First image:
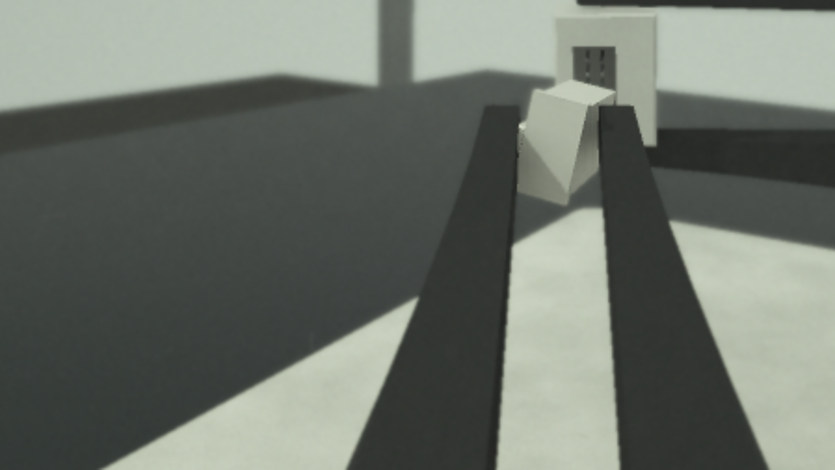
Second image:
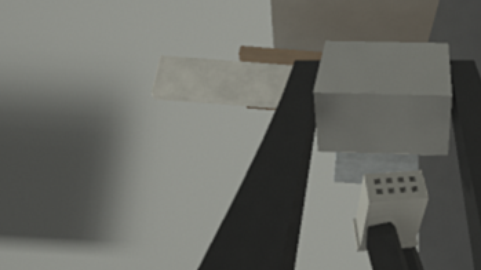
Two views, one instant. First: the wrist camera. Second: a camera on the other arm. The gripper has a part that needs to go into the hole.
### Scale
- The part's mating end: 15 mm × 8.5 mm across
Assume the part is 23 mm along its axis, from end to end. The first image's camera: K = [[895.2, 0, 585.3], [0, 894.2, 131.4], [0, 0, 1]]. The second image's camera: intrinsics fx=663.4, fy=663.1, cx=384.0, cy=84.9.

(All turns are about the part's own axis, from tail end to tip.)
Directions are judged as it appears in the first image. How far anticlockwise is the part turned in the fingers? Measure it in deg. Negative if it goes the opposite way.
-13
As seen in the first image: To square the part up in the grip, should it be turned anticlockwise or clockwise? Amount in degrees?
13° anticlockwise
